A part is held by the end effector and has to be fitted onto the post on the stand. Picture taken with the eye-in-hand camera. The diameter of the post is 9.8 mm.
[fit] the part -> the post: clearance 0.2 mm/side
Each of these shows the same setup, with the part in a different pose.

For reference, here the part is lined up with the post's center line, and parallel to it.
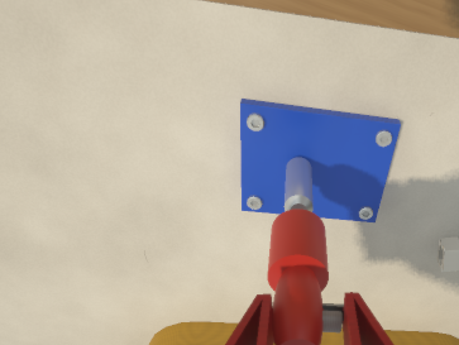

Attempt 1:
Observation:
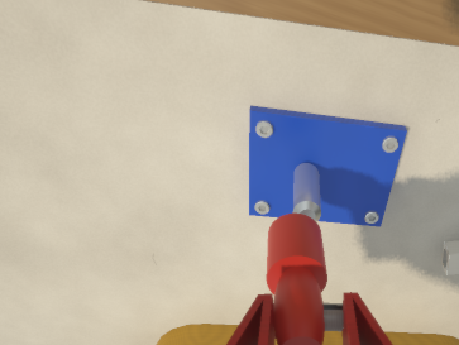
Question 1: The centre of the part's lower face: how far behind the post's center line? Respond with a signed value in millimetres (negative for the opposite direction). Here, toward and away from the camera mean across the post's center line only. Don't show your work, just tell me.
-0.8
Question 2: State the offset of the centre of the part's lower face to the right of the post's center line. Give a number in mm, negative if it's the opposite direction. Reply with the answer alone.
-4.1
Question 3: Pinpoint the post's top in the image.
(307, 216)

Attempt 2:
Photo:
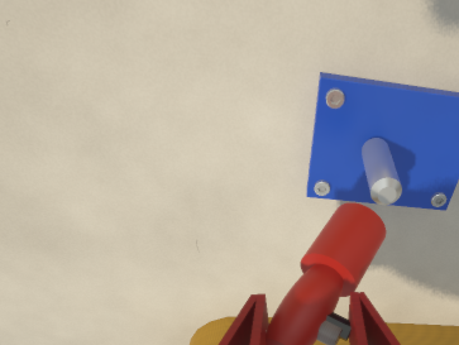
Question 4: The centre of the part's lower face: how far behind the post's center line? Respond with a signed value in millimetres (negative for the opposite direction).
+2.8
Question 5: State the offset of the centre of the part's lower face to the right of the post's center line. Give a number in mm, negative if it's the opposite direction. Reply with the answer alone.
-9.9
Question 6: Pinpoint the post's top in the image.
(387, 195)
